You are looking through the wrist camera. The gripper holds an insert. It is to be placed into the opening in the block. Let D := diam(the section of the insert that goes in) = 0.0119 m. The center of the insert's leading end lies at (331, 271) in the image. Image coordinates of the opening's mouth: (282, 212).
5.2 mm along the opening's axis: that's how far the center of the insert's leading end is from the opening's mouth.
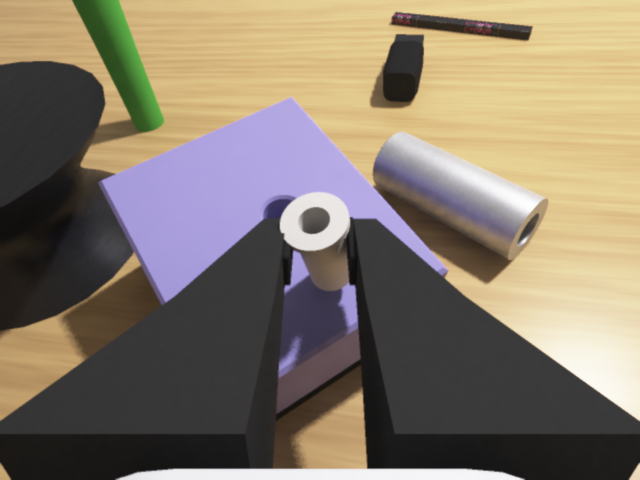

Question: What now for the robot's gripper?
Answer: Tilt the insert's back end 11 degrees right, pivoting on its tip. Move the insert 13.3 mm left and 23.7 mm to the far side. Then guide it straight in.
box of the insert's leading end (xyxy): [310, 252, 353, 291]
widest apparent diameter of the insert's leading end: 44 px
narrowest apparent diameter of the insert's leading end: 38 px
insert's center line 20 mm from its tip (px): (317, 231)
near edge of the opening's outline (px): (282, 229)
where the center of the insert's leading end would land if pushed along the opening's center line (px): (331, 280)
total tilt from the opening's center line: 11 degrees
